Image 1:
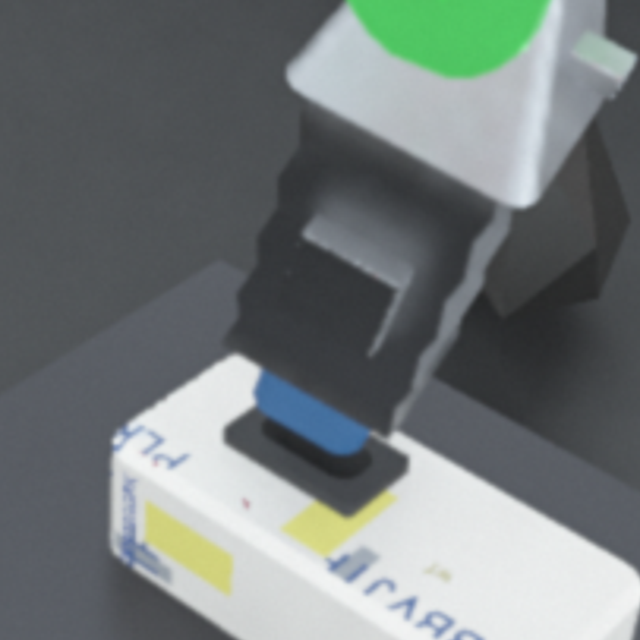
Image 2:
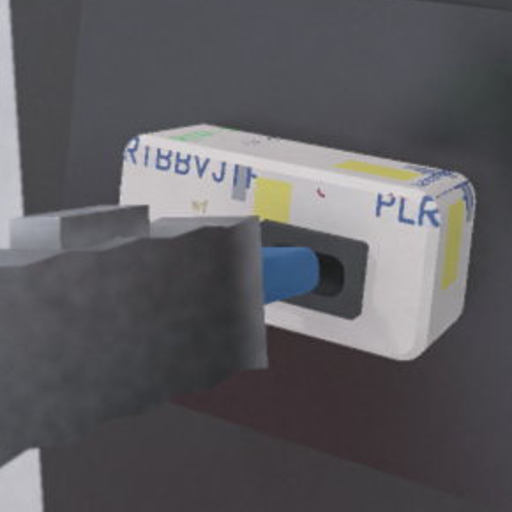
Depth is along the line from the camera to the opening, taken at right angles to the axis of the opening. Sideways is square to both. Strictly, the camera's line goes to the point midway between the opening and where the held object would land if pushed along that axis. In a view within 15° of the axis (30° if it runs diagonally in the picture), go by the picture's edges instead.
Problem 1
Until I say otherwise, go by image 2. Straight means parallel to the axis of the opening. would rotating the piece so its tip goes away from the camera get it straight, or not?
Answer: yes
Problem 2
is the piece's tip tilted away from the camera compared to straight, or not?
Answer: no
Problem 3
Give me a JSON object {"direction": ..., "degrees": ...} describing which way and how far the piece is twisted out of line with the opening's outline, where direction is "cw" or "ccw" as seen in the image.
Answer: {"direction": "ccw", "degrees": 14}
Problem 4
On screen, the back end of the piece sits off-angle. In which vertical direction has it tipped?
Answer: Up
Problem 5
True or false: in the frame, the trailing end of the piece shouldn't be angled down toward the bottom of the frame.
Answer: False
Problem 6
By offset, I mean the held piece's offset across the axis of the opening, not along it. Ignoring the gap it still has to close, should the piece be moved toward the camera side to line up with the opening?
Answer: No
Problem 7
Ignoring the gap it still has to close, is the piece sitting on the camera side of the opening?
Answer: Yes
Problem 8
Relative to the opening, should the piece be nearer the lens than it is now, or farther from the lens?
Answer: Farther
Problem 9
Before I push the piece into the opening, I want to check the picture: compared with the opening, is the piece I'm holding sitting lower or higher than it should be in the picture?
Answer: higher
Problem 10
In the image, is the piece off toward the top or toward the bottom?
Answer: Top
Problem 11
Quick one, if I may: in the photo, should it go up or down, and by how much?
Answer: Down, 1.8 mm
